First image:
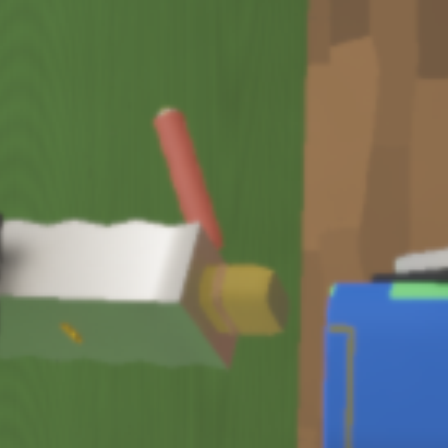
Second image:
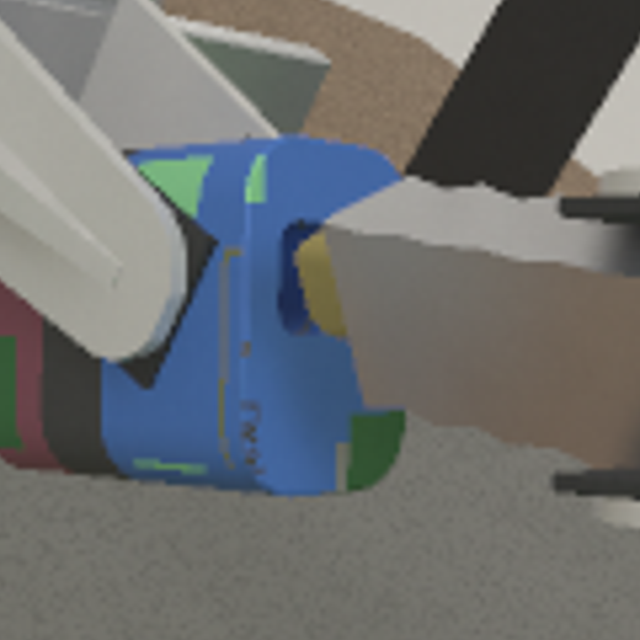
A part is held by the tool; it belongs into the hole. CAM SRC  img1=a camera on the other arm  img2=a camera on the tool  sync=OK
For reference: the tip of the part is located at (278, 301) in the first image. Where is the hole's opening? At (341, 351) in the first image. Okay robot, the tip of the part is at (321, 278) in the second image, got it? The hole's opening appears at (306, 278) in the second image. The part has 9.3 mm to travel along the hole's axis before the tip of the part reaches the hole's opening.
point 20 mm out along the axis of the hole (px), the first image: (203, 348)
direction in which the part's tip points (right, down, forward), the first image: [0.97, 0.05, -0.24]
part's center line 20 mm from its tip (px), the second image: (463, 306)
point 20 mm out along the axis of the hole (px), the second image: (442, 277)
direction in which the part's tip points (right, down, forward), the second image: [-0.79, -0.16, 0.59]
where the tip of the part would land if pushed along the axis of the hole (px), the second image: (260, 279)
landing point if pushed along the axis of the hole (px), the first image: (343, 302)
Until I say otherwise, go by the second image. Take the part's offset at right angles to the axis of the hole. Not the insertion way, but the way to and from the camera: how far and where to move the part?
6.8 mm farther from the camera
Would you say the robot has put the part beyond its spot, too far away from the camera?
No
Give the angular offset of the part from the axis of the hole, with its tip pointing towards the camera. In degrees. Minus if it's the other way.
-2
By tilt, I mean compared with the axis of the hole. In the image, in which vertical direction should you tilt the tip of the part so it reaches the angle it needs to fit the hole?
Down
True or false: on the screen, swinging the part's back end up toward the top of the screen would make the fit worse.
False
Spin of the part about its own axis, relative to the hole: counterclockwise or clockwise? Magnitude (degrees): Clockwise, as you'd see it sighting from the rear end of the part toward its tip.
26° counterclockwise
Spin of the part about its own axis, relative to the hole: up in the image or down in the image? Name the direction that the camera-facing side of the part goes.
down
